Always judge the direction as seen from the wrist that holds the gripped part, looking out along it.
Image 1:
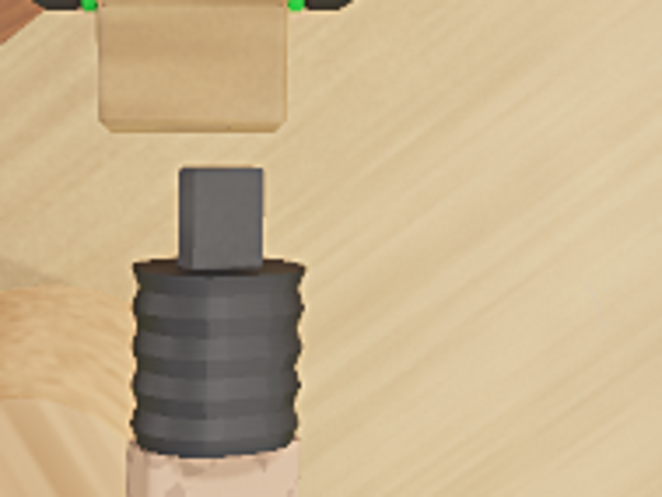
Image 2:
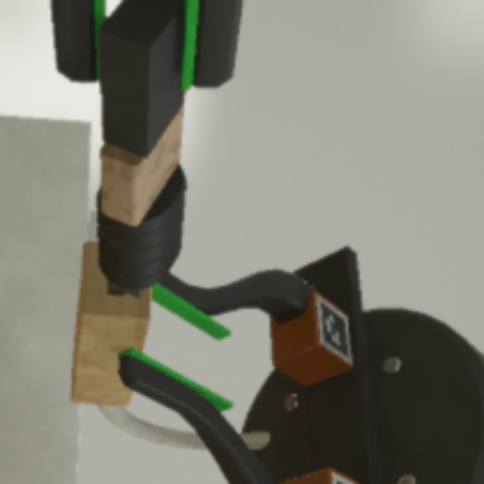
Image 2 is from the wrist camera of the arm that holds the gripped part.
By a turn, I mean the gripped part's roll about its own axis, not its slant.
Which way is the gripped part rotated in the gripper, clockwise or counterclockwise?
Clockwise
